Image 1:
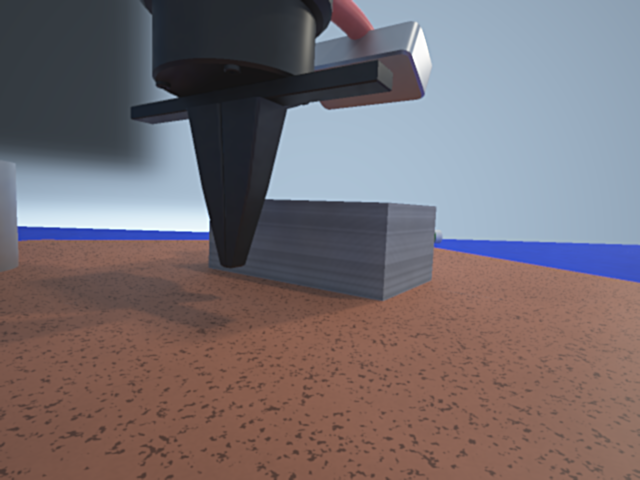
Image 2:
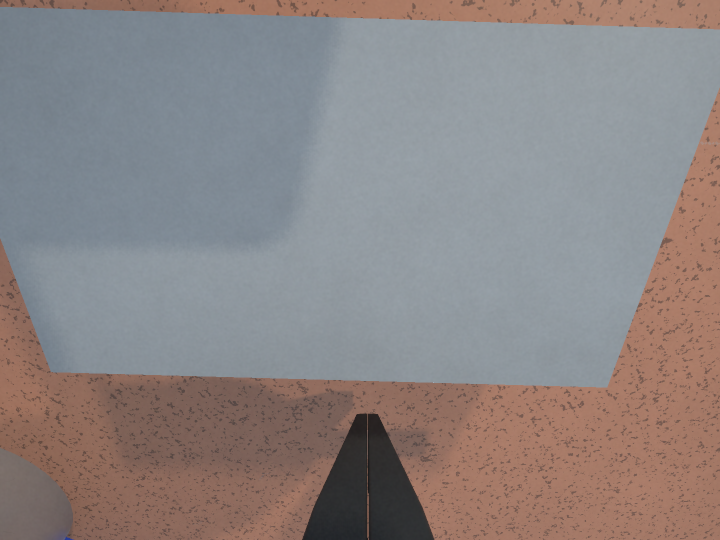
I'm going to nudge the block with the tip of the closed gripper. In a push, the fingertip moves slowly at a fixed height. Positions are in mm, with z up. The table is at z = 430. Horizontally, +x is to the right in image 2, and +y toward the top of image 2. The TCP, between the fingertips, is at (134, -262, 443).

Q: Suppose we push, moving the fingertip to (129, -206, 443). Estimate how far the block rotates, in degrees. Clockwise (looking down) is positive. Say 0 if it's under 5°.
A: 0

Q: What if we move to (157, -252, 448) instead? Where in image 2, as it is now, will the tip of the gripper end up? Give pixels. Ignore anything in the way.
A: (454, 407)

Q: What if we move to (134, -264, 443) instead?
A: (367, 425)
